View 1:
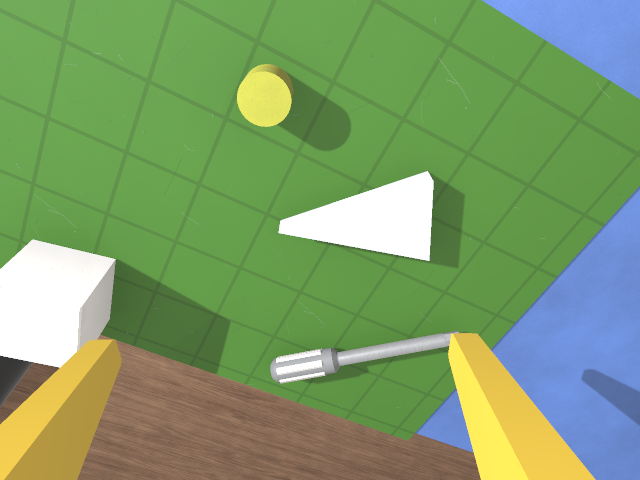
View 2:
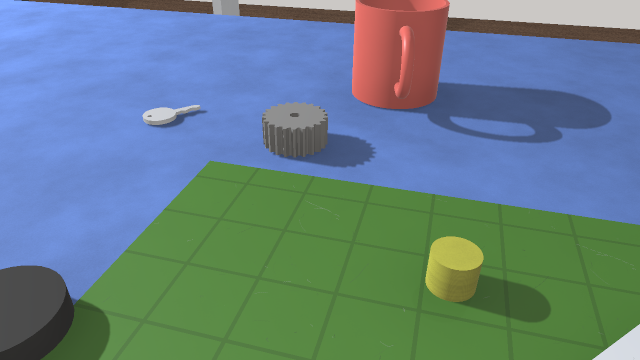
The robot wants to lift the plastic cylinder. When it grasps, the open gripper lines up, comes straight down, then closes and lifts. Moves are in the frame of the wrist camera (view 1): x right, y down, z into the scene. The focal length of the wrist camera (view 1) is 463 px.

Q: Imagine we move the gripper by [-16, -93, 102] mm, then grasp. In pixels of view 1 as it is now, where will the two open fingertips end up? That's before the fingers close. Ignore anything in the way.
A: [178, 100] and [354, 96]

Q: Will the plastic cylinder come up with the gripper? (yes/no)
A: yes
